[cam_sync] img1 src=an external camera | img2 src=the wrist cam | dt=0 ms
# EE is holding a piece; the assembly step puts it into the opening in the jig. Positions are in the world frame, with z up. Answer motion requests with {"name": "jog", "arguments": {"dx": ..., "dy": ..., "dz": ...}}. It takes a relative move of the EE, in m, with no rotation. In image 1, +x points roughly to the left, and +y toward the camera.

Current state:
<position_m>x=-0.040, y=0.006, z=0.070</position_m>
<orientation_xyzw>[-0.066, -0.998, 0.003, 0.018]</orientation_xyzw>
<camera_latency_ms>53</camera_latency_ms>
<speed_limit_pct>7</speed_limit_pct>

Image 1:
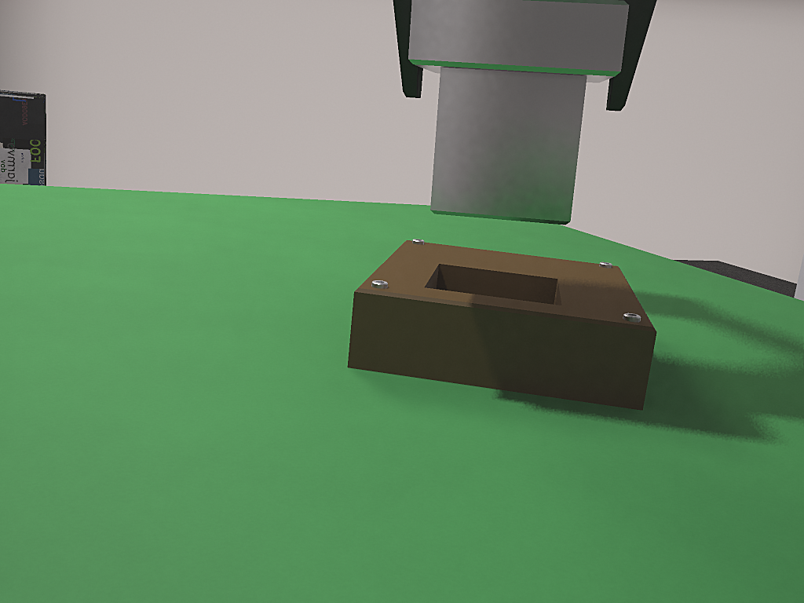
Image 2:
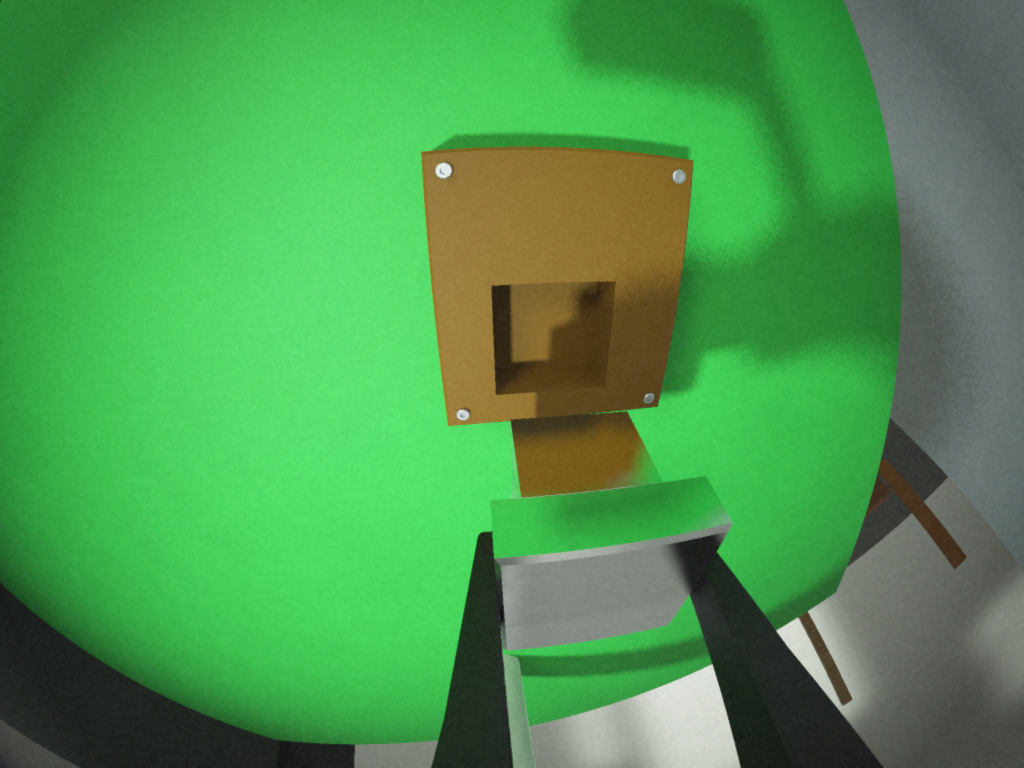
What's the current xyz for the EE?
x=-0.040, y=0.006, z=0.070
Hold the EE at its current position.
{"name": "jog", "arguments": {"dx": 0.000, "dy": 0.000, "dz": 0.000}}
